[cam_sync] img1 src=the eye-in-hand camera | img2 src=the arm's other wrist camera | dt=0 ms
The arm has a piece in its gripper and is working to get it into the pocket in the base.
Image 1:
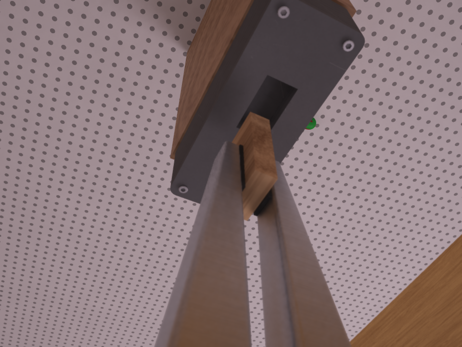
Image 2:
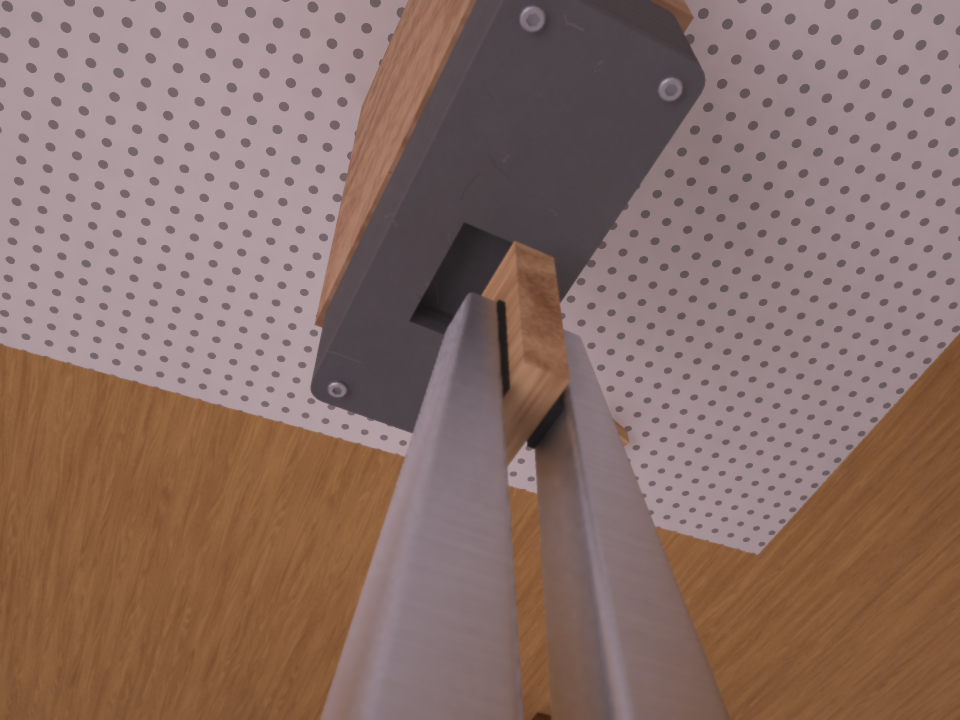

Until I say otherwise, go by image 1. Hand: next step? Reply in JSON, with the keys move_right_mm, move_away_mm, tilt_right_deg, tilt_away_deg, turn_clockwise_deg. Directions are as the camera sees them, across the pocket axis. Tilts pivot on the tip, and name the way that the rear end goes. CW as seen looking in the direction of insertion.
{"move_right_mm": 8.5, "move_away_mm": -4.9, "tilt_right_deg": 0, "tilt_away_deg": 0, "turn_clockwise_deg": 0}
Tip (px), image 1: (246, 136)
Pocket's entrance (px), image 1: (266, 108)
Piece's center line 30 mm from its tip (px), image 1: (250, 187)
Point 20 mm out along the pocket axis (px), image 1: (270, 137)
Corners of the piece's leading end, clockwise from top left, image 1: (250, 111), (269, 119), (243, 159), (225, 152)
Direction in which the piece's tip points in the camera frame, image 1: [-0.01, -0.63, 0.78]
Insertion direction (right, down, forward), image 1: [-0.01, -0.63, 0.78]
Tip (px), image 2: (507, 291)
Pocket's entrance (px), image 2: (466, 286)
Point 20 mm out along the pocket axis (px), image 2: (465, 348)
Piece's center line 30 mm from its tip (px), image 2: (514, 397)
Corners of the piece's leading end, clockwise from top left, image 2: (514, 240), (553, 257), (501, 338), (464, 323)
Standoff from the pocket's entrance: 10.5 mm
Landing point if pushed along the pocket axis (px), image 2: (506, 260)
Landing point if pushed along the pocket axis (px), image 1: (245, 121)
